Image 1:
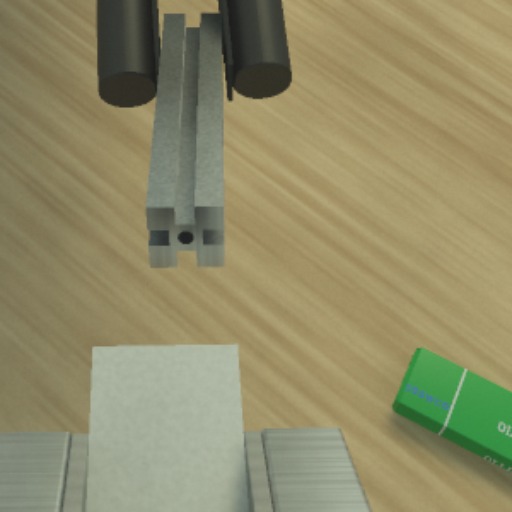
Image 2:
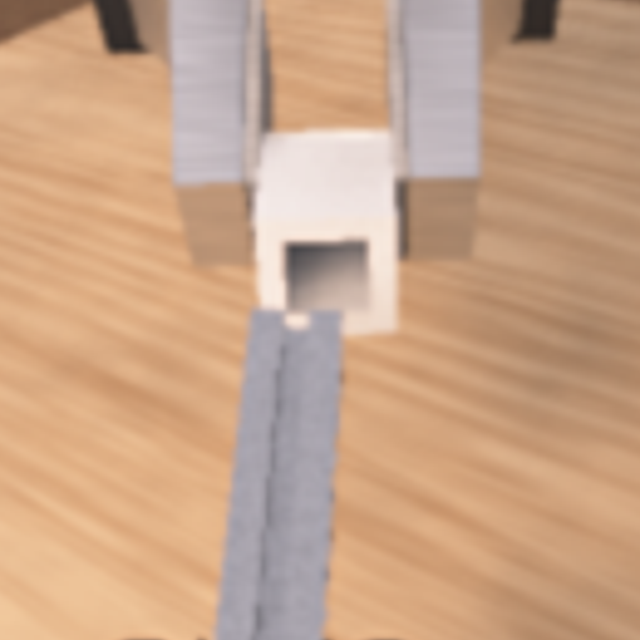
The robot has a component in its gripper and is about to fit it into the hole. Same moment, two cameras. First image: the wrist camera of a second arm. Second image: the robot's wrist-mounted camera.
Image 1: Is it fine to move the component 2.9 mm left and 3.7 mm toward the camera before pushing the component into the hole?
Not yet. That move goes the wrong way. Tilt the component's rear end 2.8 degrees left and 15.6 degrees toward the camera, pivoting on its tip. Turn it 2.6 degrees counterclockwise, as seen from its rear end. Move the component 2.9 mm left and 3.7 mm away from the camera. Then push it straight in.
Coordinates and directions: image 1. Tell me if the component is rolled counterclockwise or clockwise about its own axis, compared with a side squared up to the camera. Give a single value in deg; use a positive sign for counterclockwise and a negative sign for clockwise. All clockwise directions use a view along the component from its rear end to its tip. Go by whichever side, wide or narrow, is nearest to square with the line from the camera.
-4.0
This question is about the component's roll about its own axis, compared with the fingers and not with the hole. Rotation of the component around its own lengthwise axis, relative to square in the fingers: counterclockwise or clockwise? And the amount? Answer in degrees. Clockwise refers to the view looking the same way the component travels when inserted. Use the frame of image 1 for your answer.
counterclockwise, 0.9 degrees
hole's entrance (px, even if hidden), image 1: [165, 381]
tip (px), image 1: [185, 237]
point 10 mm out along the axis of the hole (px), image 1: [164, 310]
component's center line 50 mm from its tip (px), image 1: [193, 54]
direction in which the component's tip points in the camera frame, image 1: [-0.04, 0.51, -0.86]
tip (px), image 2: [297, 339]
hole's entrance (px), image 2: [327, 277]
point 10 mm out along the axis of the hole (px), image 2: [326, 323]
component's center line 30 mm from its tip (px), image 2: [277, 573]
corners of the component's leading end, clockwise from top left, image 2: [250, 307], [343, 311], [342, 369], [254, 365]
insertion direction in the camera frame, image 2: [0.03, -0.54, 0.84]
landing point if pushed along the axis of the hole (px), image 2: [302, 251]
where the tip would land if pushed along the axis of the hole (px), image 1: [189, 365]
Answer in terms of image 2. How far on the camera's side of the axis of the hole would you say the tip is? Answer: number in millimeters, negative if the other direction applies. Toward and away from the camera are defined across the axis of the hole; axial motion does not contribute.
+3.6
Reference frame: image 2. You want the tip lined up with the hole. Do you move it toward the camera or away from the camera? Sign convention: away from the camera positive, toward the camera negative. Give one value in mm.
+3.6
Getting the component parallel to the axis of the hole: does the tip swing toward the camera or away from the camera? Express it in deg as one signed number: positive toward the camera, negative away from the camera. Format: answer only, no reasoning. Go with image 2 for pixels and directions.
-15.8
